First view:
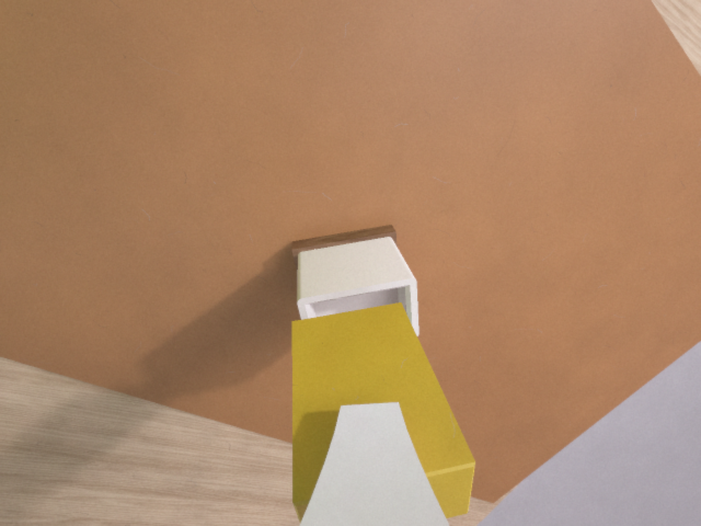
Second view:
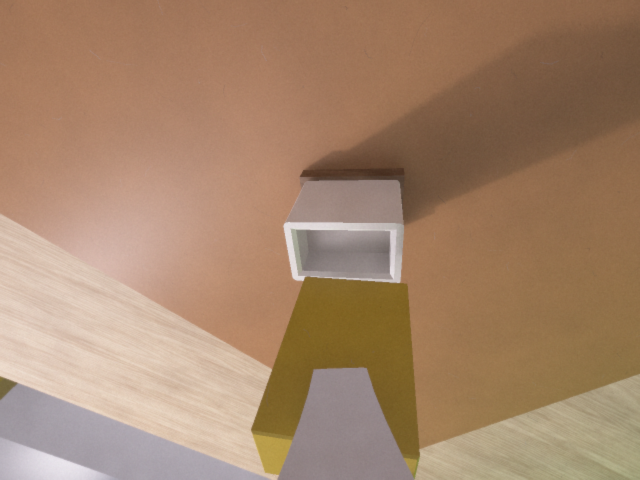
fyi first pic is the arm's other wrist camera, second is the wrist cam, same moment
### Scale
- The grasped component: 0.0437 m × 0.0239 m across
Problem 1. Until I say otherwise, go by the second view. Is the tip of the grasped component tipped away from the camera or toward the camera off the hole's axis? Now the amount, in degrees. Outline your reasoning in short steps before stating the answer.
Tip at (355, 299)
30 mm back along its center line: (347, 355)
If it were straight, that would be at (348, 356)
The difference has a component of 1.3 px toward the camera
At about 1.67 px/mm, that's 1.3 / 1.67 = 0.8 mm
Its tail end leans asin(0.8 / 30) = 2° that way, so its tip points away from the camera
Final answer: 2 degrees away

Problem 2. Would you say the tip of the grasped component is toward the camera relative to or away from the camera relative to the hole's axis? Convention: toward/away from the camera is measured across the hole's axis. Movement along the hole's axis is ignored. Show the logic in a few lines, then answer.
The second view: tip at (355, 299), hole at (343, 254)
The first view: tip at (350, 333), hole at (361, 319)
Let g be the gap along the axis, d the offset away from the second view's camera, and s the offset to the right in the second view
s ≈ 8.2 mm
In the second view it looks 19.0 mm out along the axis: 0.6 g + 0.8 d - 0.04 s = 19.0
In the first view it looks 4.3 mm out along the axis: 0.62 g - 0.77 d - 0.18 s = 4.3
Solving: g = 20.4 mm, d = 8.9 mm
Final answer: Away

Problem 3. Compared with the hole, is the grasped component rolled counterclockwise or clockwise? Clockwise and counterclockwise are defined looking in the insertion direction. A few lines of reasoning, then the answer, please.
Across its tip, its midline runs from (308, 296) to (403, 303)
Matched to the hole, that would run from (308, 297) to (403, 302)
So it's rolled about 2° clockwise
Final answer: Clockwise
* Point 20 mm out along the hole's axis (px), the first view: (368, 347)
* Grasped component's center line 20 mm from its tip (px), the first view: (358, 369)
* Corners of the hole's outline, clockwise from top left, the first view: (309, 306), (406, 288), (408, 331), (319, 348)
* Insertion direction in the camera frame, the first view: [-0.15, -0.47, 0.87]
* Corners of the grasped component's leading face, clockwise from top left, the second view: (306, 276), (405, 283), (401, 321), (310, 313)
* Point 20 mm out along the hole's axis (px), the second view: (338, 281)
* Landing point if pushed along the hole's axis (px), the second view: (358, 270)
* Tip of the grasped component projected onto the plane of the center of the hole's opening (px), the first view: (344, 305)

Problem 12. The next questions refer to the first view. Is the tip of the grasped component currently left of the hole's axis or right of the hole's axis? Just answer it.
Left

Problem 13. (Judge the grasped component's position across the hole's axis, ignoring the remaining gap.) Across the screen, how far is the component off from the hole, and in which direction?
6.3 mm to the left
